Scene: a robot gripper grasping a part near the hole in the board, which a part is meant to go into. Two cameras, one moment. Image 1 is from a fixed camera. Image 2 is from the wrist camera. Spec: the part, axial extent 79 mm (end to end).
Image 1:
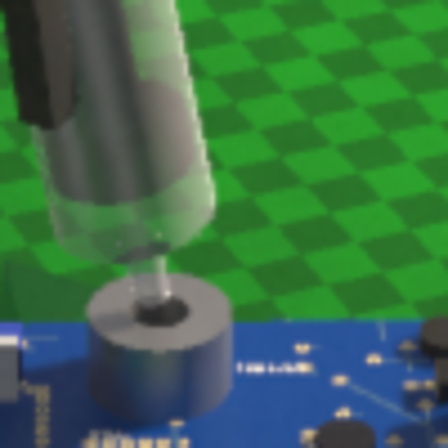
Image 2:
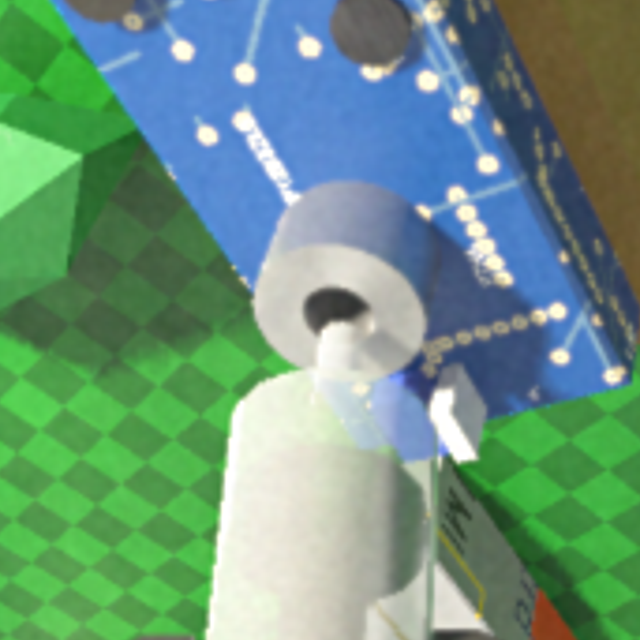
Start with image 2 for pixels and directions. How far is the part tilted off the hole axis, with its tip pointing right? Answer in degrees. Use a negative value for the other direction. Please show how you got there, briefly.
Tip at x=342, y=336
30 mm back along its center line: x=323, y=592
If it were straight, that would be at x=273, y=561
The difference has a component of 58.6 px right
At about 11.22 px/mm, that's 58.6 / 11.22 = 5.2 mm
Its back end leans asin(5.2 / 30) = 10° that way, so its tip points left
Final answer: -10
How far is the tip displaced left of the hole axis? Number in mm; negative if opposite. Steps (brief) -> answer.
Tip at x=342, y=336, hole at x=338, y=316
Gap along the axis ≈ 2.4 mm
Pushed straight in, it lands at x=347, y=320
Its miss has a component of 10.4 px right
Scale that way ≈ 9.93 px/mm
Offset = 10.4 / 9.93 = 1.0 mm
Final answer: -1.0
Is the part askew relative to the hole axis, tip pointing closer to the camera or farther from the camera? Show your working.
If it were straight, the part would be seen about 43° from end-on
It's seen about 49° from end-on
Its back end leans 49 - 43 = 6° farther from the camera, so its tip points closer to the camera
Final answer: closer
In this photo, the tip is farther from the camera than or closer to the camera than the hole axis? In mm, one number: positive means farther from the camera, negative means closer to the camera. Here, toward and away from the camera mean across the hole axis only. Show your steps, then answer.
Image 2: tip at x=342, y=336, hole at x=338, y=316
Image 1: tip at x=152, y=296, hole at x=159, y=311
Let g be the gap along the axis, d the offset away from image 2's camera, and s the offset to the right in image 2
s ≈ 1.0 mm
In image 2 it looks 1.8 mm out along the axis: 0.67 g + 0.74 d = 1.8
In image 1 it looks -0.9 mm across the axis (right is positive): -0.75 d - 0.66 s = -0.9
Solving: g = 2.3 mm, d = 0.3 mm
Final answer: 0.3
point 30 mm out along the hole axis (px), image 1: x=162, y=94
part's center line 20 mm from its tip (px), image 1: x=123, y=161
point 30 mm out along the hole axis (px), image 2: x=268, y=536
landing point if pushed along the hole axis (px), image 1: x=152, y=313
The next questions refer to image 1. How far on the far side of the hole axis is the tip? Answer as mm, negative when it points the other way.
-0.6
